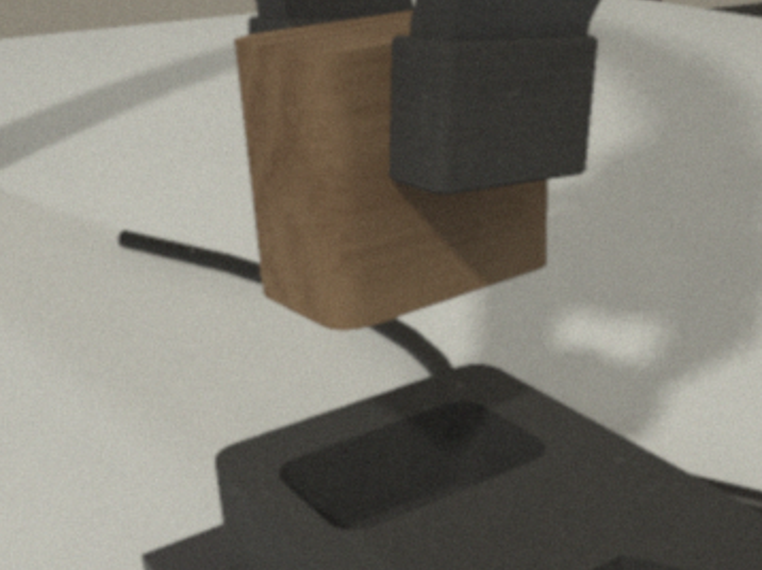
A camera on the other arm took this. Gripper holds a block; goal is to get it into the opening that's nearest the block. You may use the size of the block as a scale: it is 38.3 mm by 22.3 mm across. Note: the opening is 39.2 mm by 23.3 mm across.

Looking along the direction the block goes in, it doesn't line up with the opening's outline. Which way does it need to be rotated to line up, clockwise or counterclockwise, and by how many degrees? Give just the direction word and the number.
clockwise 3.2
